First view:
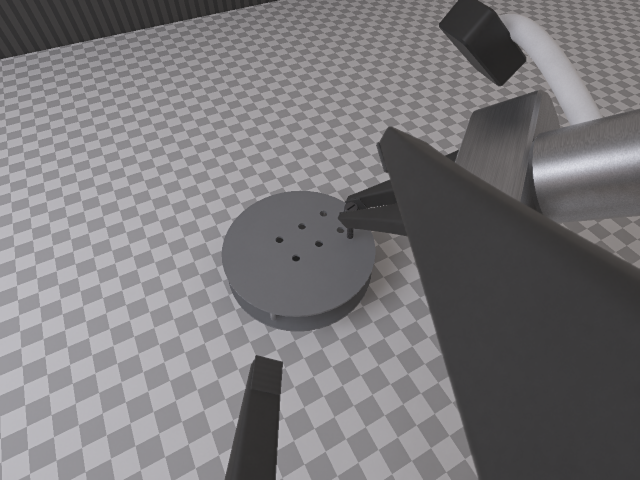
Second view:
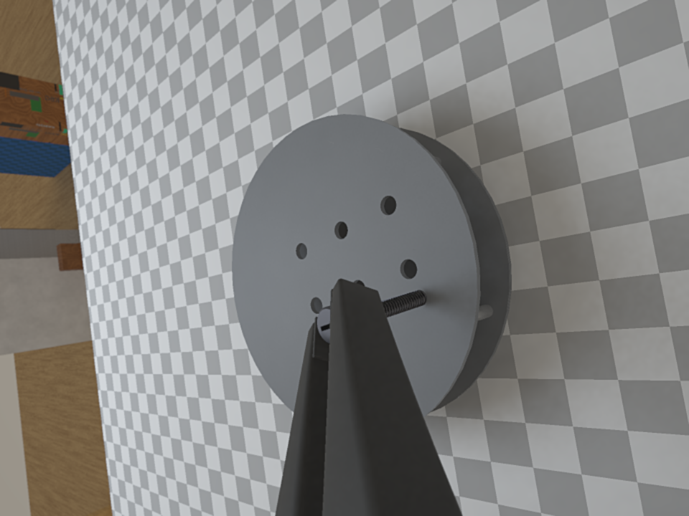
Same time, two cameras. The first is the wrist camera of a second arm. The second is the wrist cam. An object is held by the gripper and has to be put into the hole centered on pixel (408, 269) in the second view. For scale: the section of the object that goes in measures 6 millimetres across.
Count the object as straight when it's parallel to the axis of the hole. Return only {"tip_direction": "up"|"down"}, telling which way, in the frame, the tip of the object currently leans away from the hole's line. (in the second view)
{"tip_direction": "up"}
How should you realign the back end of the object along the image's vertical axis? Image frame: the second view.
Tilt it up
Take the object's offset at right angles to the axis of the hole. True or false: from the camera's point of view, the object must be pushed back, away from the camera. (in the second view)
True
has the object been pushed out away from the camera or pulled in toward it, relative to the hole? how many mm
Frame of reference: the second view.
pulled in toward the camera, 3 mm
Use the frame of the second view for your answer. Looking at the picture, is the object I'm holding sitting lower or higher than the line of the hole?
lower
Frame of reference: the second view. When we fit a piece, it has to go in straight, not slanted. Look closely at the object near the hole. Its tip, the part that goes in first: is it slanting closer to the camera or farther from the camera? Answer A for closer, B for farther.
A
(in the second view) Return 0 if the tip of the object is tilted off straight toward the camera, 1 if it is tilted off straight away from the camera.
0
